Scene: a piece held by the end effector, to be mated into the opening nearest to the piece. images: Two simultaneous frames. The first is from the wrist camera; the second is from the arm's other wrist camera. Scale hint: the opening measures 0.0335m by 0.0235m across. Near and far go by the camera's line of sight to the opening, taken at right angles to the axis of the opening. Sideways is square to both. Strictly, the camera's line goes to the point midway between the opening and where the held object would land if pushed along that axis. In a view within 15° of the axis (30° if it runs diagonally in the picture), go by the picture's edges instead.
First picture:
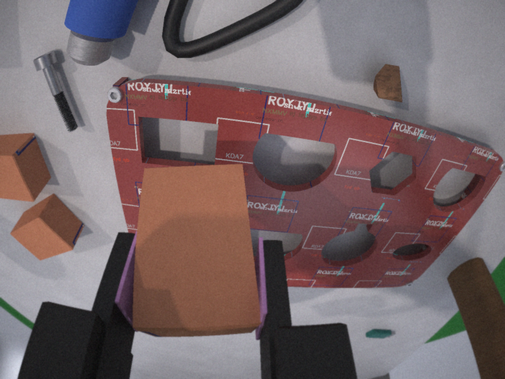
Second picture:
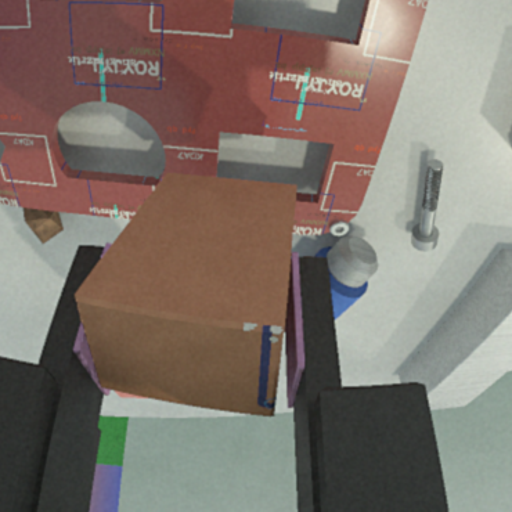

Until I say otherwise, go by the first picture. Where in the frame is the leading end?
[195, 184]

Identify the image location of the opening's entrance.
[177, 144]

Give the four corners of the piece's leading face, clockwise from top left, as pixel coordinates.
[147, 168], [240, 163], [237, 197], [158, 201]

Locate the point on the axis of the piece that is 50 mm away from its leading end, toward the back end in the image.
[199, 329]

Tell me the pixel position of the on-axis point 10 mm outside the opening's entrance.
[171, 157]

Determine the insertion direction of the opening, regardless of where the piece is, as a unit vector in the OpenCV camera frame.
[0.00, -0.65, 0.76]

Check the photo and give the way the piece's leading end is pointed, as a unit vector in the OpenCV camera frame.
[-0.11, -0.83, 0.55]

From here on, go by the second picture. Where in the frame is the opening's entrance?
[272, 170]

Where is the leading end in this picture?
[230, 217]

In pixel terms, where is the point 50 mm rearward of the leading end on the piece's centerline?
[179, 361]

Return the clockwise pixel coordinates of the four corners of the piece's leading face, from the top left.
[171, 174], [293, 186], [287, 257], [174, 244]

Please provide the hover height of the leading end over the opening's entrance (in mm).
23.0 mm

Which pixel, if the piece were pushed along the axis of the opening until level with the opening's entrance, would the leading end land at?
[233, 164]

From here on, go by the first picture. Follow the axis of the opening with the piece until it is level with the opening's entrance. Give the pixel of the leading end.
[204, 149]

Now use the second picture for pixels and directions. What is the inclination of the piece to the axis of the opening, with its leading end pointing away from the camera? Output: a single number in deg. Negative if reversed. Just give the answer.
15

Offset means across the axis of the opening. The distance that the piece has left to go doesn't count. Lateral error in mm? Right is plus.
-11.6 mm

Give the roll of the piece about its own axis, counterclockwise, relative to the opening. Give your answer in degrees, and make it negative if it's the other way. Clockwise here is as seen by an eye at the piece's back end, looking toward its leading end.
5

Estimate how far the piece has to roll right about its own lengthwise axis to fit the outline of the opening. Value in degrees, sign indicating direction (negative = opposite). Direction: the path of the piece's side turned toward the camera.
5

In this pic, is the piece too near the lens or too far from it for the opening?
Too near

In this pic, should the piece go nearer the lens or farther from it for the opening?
Farther

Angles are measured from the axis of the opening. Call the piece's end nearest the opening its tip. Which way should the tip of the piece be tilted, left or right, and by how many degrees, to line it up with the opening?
Left, 7 degrees

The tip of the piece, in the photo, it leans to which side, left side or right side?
right
